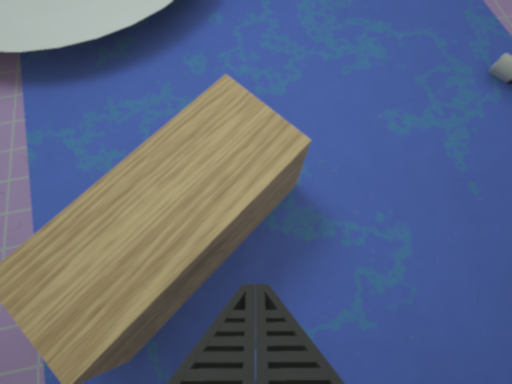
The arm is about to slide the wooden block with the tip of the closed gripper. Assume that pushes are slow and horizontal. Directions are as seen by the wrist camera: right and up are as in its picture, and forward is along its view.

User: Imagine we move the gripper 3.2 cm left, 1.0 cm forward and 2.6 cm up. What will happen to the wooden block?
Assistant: It slides along with almost no turn.

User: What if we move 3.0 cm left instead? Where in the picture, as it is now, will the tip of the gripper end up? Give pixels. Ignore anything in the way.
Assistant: (176, 296)

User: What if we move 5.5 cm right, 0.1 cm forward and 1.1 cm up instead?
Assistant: (398, 267)

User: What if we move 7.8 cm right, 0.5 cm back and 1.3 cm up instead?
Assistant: (469, 264)

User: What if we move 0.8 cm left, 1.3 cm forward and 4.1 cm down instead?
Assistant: (235, 382)

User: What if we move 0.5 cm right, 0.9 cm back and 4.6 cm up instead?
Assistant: (268, 172)

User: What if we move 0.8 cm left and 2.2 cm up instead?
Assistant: (233, 238)

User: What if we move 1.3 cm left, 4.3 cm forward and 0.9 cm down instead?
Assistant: (229, 285)
